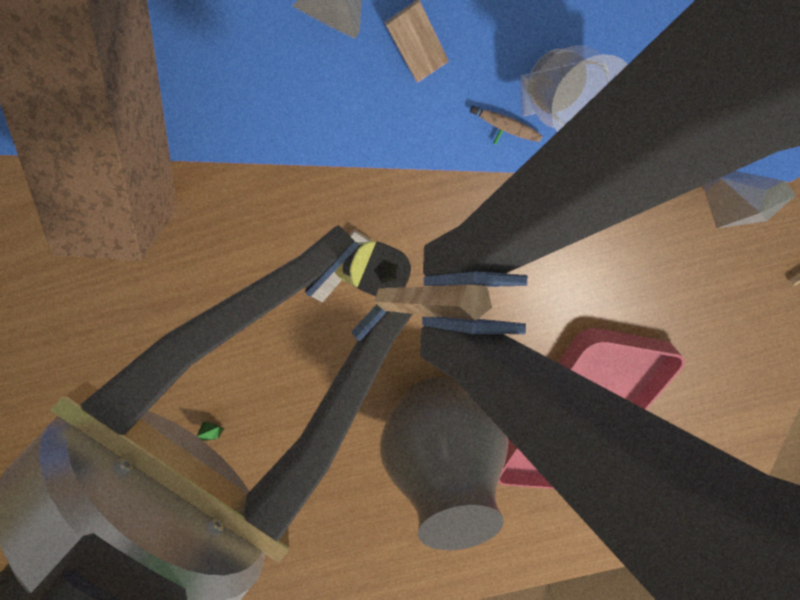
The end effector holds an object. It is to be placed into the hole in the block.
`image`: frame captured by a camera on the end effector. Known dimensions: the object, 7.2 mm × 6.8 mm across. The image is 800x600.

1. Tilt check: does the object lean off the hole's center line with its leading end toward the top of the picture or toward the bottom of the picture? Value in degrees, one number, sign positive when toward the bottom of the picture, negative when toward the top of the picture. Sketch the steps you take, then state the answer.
Leading end at (385, 298)
50 mm back along its center line: (456, 300)
If it were straight, that would be at (437, 325)
The difference has a component of 23.4 px toward the top of the picture
At about 4.69 px/mm, that's 23.4 / 4.69 = 5.0 mm
Its rear end leans asin(5.0 / 50) = 6° that way, so its leading end points toward the bottom of the picture
Answer: 6

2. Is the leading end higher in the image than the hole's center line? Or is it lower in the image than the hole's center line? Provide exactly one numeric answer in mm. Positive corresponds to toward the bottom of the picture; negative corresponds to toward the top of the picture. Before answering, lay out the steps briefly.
Leading end at (385, 298), hole at (386, 271)
Gap along the axis ≈ 8.9 mm
Pushed straight in, it lands at (379, 295)
Its miss has a component of 24.3 px toward the bottom of the picture
Scale that way ≈ 3.0 px/mm
Offset = 24.3 / 3.0 = 8.1 mm
Answer: 8.1

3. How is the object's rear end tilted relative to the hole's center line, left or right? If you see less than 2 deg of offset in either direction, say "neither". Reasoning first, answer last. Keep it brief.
Leading end at (385, 298)
50 mm back along its center line: (456, 300)
If it were straight, that would be at (437, 325)
The difference has a component of 19.9 px right
At about 4.46 px/mm, that's 19.9 / 4.46 = 4.5 mm
Its rear end leans asin(4.5 / 50) = 5° that way, so its leading end points left
Answer: right

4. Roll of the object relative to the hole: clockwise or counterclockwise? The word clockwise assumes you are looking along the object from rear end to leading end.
counterclockwise
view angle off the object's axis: 18 deg
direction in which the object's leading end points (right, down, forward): [-0.35, -0.01, 0.94]
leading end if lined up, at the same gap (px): (392, 272)
